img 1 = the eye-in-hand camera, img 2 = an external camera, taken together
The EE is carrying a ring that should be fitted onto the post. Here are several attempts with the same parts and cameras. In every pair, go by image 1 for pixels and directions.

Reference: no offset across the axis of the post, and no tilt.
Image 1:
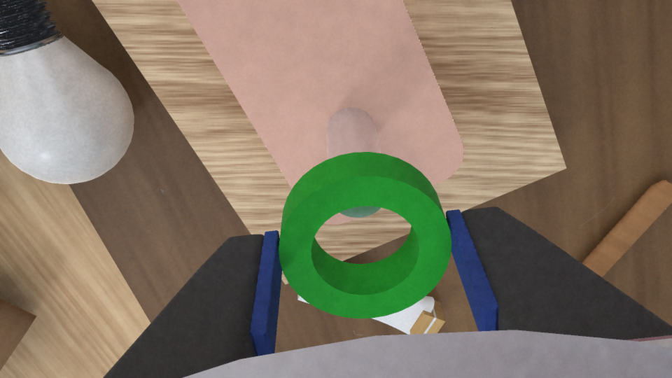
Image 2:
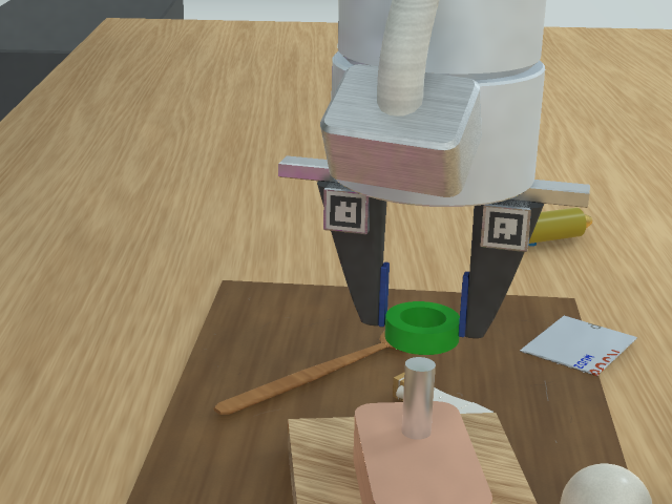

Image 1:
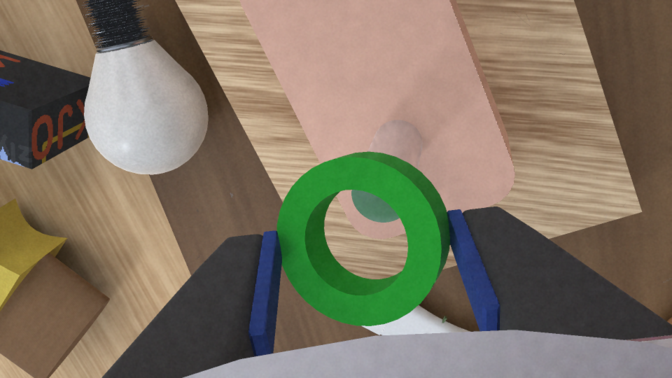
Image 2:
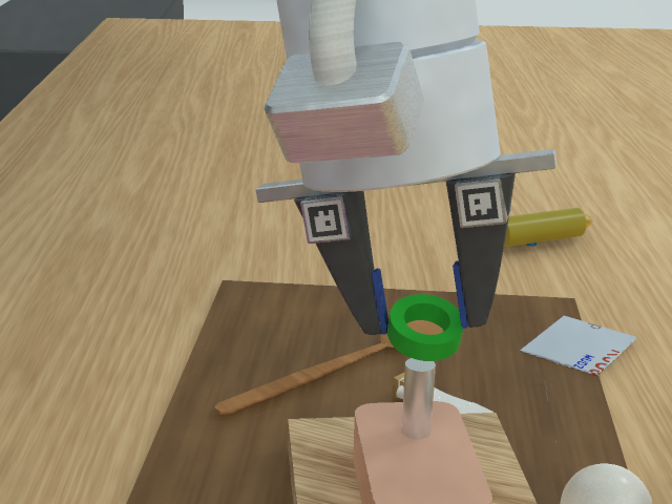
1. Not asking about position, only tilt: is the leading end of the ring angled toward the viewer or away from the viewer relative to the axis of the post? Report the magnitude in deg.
11° away
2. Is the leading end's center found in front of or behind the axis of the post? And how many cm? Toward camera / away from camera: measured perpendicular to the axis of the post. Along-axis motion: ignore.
0.18 cm behind
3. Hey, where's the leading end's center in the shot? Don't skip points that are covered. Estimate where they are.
(370, 231)
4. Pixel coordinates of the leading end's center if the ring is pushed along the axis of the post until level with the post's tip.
(379, 203)

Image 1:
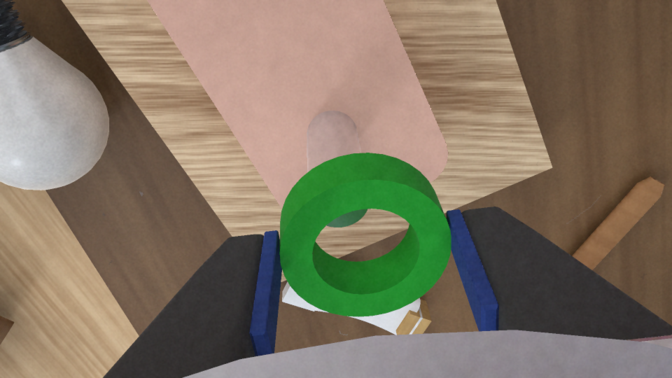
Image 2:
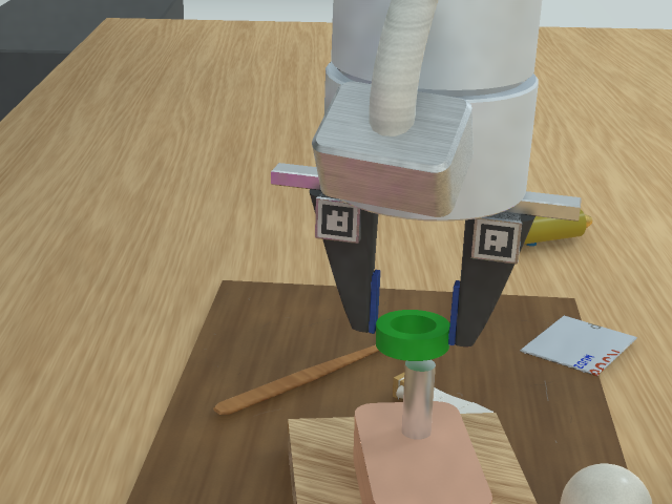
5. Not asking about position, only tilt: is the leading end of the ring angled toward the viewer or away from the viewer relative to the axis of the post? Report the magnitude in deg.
2° toward
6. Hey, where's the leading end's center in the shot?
(360, 222)
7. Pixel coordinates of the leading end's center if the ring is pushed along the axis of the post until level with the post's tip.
(357, 200)

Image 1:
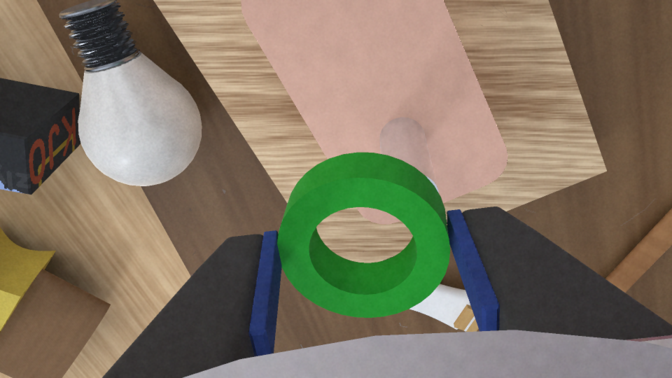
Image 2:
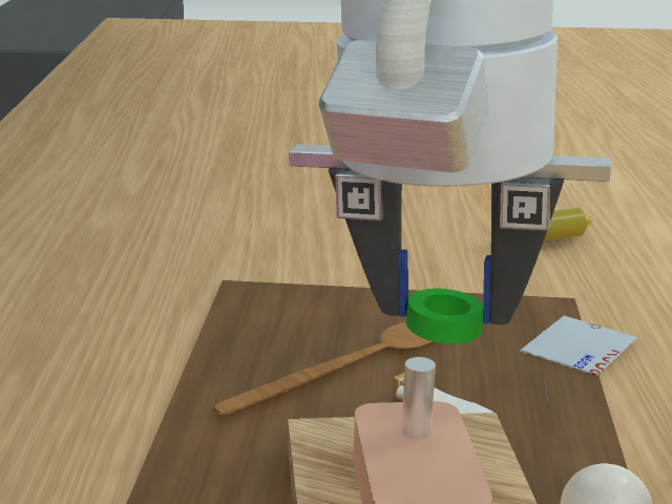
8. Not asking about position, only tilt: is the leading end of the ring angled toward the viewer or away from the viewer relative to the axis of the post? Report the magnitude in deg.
0°
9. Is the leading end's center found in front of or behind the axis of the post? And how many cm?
0.89 cm in front
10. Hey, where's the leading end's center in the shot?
(365, 222)
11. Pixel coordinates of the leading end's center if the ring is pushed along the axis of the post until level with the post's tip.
(364, 166)

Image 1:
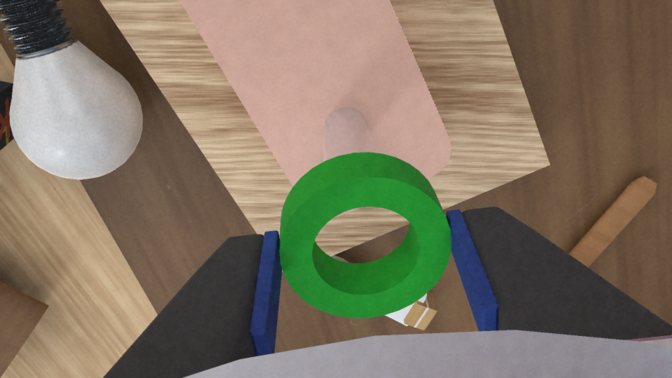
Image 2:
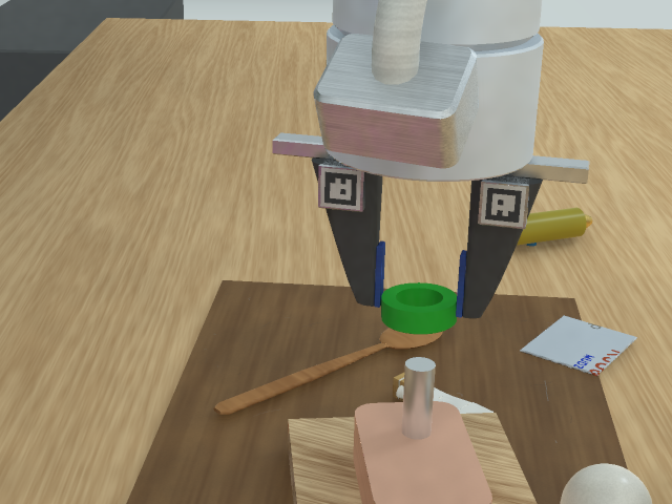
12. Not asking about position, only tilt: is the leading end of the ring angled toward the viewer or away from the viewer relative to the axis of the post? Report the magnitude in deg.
1° toward
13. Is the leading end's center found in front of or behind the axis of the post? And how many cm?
0.39 cm in front
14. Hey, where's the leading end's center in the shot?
(360, 223)
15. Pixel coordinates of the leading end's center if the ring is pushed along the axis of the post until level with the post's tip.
(354, 168)

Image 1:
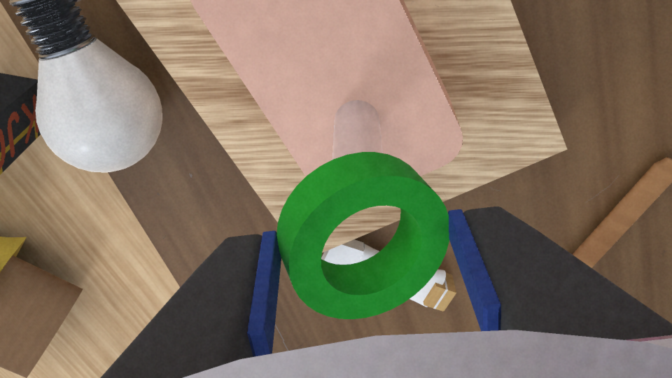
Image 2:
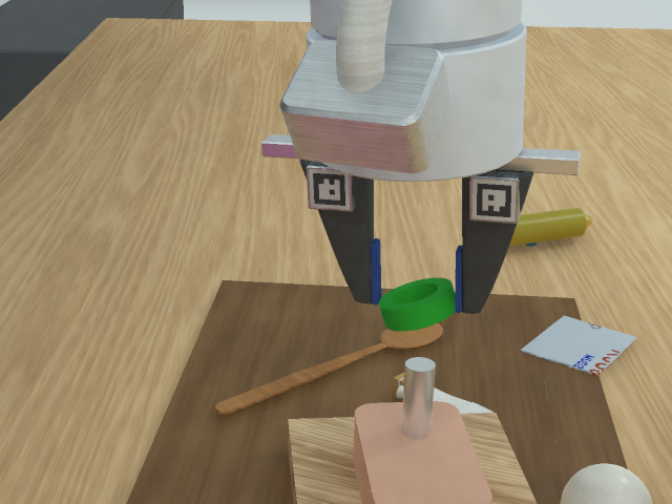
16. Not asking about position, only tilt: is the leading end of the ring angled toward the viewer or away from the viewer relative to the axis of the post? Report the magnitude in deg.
1° away
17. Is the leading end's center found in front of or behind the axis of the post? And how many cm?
0.59 cm in front
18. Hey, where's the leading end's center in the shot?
(354, 223)
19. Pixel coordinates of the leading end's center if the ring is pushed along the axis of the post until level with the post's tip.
(353, 158)
